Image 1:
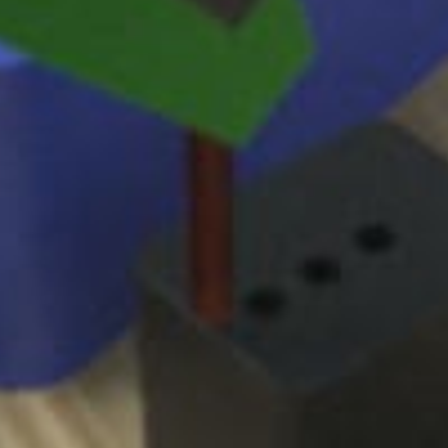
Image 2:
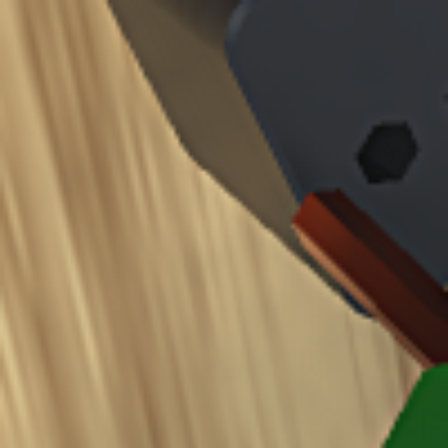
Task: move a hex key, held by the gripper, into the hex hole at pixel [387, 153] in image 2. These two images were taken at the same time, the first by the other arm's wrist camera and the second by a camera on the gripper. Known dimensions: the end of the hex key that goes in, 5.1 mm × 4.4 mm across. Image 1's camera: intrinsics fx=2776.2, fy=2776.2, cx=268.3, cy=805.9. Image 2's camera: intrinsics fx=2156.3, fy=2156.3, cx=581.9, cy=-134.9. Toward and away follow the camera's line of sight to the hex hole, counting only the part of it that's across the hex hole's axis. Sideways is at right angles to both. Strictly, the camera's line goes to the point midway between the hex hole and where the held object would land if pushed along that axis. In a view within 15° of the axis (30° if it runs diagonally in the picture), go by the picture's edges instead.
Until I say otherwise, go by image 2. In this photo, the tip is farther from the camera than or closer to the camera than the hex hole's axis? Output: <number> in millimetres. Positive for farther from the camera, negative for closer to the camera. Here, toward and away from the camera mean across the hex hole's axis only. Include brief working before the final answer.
Image 2: tip at [319, 215], hex hole at [387, 153]
Image 1: tip at [211, 310], hex hole at [265, 303]
Let g be the gap along the axis, d the offset away from image 2's camera, and s the offset downward in image 2
s ≈ 7.0 mm
In image 2 it looks -1.2 mm out along the axis: 0.57 g + 0.82 d - 0.03 s = -1.2
In image 1 it looks -0.8 mm out along the axis: 0.74 g - 0.33 d - 0.59 s = -0.8
Solving: g = 3.0 mm, d = -3.3 mm
Answer: -3.3
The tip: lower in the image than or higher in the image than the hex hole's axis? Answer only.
lower
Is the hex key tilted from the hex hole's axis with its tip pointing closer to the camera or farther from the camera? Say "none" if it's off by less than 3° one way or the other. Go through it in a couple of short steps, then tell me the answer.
If it were straight, the hex key would be seen about 35° from end-on
It's seen about 37° from end-on
Its tail end leans 37 - 35 = 2° farther from the camera, so its tip points closer to the camera
Answer: none
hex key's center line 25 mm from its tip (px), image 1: [208, 147]
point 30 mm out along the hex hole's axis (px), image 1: [263, 99]
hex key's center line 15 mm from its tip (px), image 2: [409, 302]
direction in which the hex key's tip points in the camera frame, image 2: [-0.52, -0.29, 0.80]
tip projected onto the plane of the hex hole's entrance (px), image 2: [303, 200]
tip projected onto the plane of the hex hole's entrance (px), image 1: [212, 329]
